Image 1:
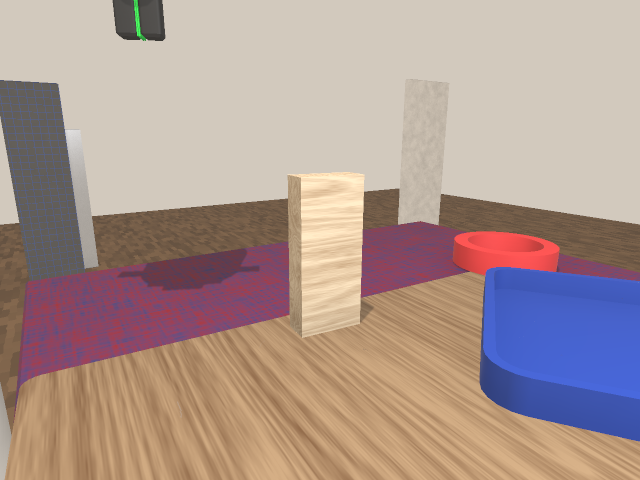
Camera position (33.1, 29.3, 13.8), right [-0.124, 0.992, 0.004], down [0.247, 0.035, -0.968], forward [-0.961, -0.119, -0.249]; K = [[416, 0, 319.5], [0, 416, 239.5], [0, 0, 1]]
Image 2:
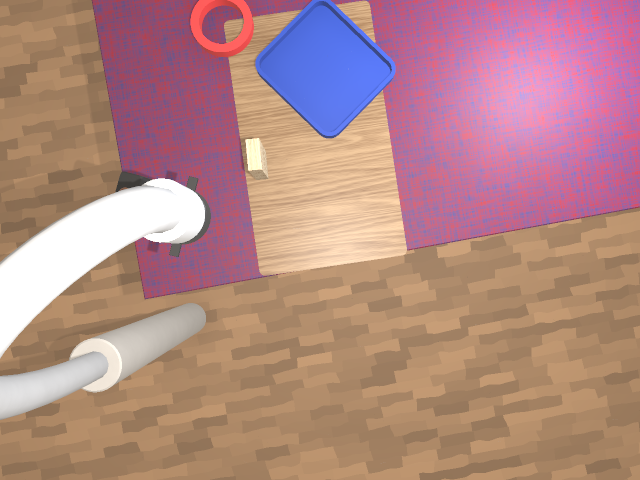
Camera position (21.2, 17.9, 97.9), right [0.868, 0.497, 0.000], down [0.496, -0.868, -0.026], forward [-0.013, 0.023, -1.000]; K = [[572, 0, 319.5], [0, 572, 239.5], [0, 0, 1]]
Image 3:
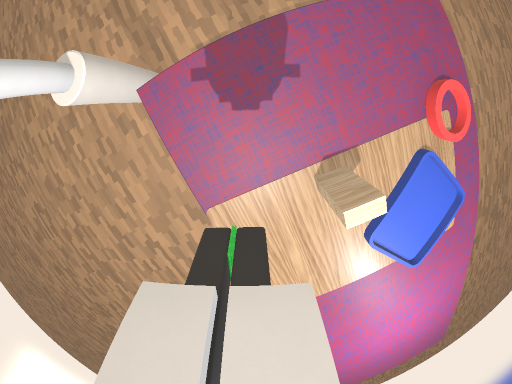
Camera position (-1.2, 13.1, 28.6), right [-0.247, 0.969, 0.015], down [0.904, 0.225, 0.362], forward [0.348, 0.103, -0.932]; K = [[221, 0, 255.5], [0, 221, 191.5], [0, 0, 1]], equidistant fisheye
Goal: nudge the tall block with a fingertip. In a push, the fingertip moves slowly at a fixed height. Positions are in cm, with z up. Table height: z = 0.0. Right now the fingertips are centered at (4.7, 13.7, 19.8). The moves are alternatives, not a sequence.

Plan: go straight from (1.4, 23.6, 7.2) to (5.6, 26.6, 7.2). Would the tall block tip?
Yes.

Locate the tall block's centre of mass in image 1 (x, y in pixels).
(325, 253)

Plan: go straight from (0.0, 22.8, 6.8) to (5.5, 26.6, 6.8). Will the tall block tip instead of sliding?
Yes.

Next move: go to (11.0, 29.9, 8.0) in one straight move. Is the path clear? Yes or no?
Yes

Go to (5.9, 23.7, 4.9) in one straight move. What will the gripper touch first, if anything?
The tall block

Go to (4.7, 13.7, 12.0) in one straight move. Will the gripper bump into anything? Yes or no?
No
